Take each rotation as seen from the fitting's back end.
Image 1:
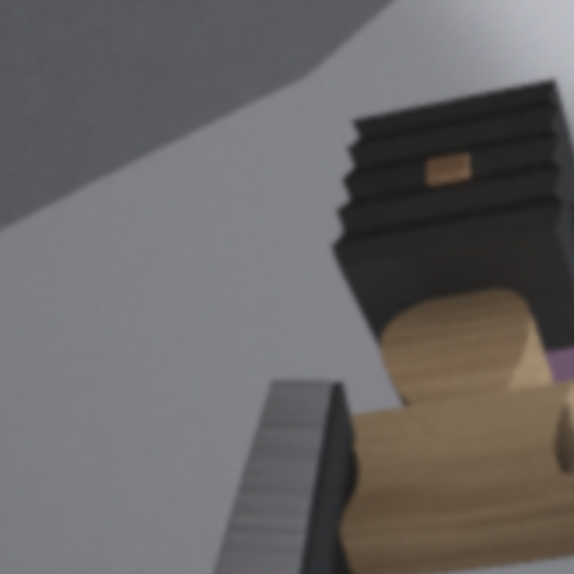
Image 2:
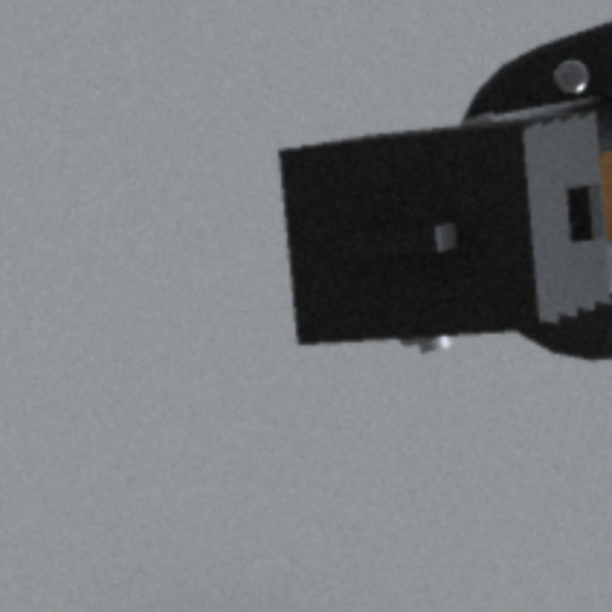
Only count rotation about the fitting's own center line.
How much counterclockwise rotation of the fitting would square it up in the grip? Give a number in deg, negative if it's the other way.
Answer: -12
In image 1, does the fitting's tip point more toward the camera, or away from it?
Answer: Away
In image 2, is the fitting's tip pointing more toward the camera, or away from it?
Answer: Toward
